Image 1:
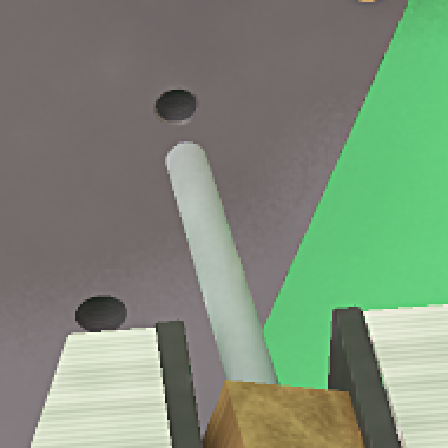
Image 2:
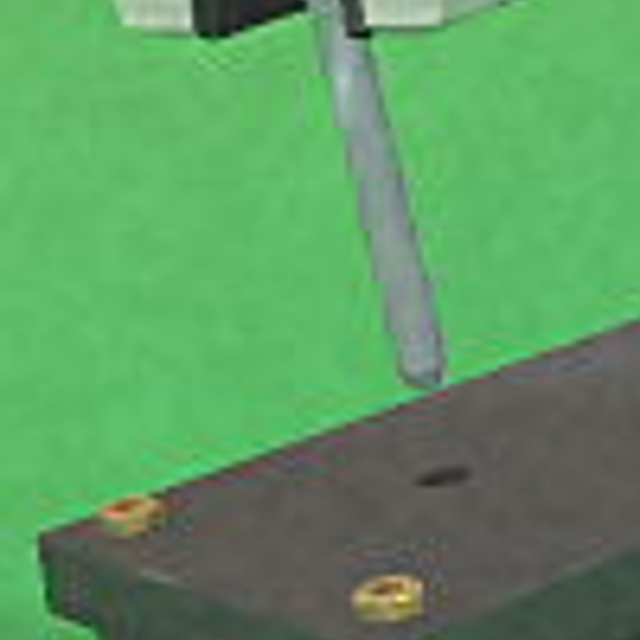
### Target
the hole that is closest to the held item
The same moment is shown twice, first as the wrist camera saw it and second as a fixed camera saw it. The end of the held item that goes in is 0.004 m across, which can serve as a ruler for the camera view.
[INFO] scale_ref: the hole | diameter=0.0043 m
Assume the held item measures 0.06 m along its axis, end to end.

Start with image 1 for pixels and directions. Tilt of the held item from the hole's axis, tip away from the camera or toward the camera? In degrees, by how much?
3 deg away
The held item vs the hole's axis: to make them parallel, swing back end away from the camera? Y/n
Yes
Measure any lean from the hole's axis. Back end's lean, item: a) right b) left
a
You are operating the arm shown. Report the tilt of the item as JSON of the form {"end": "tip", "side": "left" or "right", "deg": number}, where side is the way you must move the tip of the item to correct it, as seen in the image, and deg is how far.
{"end": "tip", "side": "right", "deg": 4}
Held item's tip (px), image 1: [181, 144]
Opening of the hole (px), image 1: [176, 107]
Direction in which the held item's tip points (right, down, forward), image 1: [-0.13, -0.46, 0.88]
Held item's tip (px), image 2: [429, 395]
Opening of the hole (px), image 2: [443, 475]
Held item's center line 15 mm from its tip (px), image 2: [384, 210]
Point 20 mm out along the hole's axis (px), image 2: [405, 225]
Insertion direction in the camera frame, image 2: [0.15, 0.98, 0.13]
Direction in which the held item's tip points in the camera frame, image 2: [0.23, 0.96, 0.14]
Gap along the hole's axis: 6.6 mm
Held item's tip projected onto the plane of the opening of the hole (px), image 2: [442, 477]
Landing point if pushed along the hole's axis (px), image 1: [174, 103]
